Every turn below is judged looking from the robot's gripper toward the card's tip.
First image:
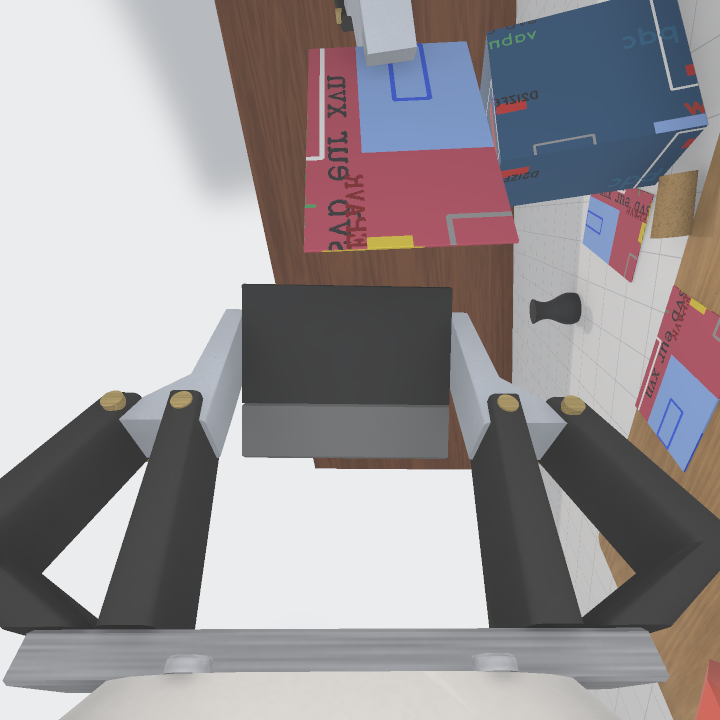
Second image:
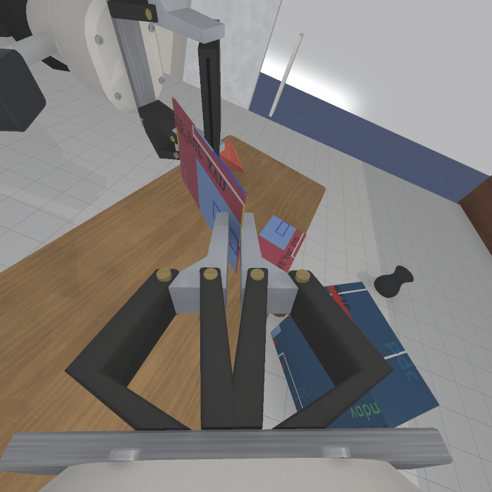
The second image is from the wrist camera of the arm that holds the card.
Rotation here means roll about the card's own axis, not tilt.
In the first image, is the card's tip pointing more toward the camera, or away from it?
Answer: toward
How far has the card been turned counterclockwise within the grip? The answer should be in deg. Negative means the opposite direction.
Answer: -3.2
